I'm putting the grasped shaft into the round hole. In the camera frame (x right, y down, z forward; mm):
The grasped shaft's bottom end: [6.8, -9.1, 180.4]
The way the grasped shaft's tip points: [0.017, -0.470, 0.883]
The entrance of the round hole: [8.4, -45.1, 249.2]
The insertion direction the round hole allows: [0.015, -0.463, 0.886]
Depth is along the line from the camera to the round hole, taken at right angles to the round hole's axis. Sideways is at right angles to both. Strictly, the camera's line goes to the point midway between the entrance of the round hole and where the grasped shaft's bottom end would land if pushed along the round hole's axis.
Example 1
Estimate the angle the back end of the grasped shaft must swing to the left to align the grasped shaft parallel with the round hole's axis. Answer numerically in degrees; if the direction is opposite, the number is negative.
0
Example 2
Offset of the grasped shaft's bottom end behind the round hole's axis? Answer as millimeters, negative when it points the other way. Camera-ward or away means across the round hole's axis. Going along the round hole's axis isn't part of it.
0
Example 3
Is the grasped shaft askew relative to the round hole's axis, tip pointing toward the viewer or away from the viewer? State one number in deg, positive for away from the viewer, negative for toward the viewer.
0
